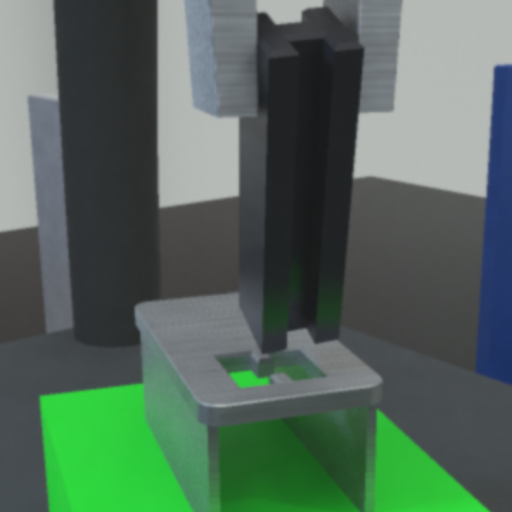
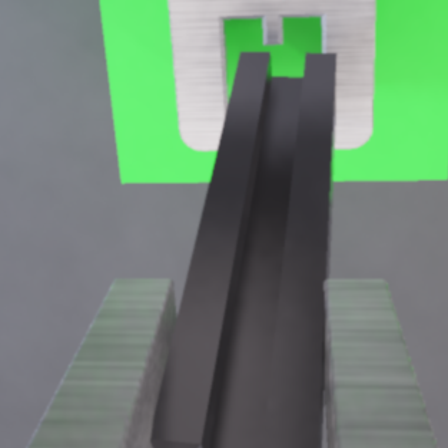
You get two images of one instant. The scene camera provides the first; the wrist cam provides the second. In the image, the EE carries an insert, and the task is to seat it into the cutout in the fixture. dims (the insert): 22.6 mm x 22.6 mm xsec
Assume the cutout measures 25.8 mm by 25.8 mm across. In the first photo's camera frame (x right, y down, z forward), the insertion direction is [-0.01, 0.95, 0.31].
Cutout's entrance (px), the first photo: [271, 365]
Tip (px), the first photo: [287, 325]
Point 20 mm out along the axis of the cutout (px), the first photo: [271, 298]
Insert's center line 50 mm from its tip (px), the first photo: [294, 173]
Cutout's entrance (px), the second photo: [273, 66]
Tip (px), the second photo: [290, 86]
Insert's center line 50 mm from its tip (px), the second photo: [267, 258]
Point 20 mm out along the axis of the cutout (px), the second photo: [271, 91]
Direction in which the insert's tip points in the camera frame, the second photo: [0.13, -0.64, 0.76]
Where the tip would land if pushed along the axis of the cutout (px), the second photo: [290, 71]
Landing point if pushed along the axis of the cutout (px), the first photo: [287, 365]
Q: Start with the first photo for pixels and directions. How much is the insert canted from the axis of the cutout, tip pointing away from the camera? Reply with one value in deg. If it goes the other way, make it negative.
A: 22
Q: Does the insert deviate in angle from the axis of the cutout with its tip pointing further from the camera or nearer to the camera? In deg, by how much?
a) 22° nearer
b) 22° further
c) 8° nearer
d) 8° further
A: b
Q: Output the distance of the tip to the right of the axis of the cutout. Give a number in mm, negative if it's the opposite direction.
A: 4.6
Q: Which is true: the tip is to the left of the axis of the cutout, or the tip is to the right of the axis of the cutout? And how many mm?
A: Right, 4.6 mm
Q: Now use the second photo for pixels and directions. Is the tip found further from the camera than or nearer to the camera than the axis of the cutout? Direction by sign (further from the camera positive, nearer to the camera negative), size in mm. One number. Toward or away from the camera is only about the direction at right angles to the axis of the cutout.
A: 1.0
